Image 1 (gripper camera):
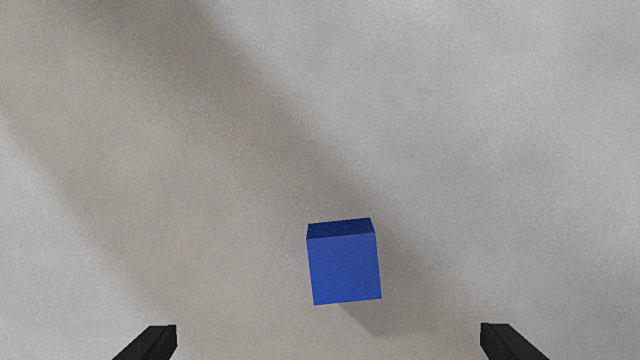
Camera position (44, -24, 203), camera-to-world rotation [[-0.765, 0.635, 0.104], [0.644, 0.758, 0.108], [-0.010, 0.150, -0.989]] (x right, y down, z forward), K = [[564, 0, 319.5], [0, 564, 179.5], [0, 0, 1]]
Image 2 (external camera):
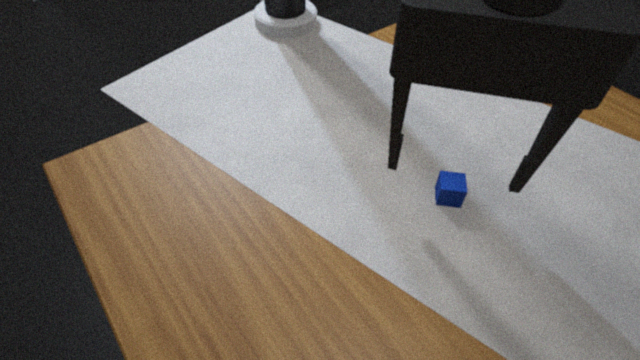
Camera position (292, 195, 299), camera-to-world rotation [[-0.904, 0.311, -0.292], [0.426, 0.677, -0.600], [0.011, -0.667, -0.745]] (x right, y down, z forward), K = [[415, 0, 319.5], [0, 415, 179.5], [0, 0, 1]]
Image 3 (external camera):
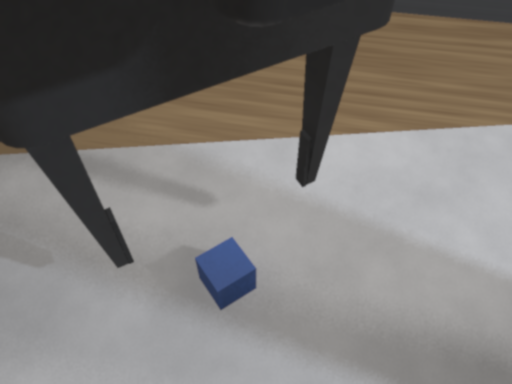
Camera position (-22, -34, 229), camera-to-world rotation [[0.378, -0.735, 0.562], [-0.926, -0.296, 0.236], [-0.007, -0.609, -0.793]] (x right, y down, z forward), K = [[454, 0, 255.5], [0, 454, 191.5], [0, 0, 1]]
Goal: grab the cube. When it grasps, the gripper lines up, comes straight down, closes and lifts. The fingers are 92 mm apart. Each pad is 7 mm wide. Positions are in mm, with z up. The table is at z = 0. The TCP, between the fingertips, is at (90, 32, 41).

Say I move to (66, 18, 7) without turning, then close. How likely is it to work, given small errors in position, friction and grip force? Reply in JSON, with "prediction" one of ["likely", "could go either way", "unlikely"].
{"prediction": "could go either way"}

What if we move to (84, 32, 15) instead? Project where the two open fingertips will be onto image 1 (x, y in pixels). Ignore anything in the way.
(209, 294) and (474, 292)
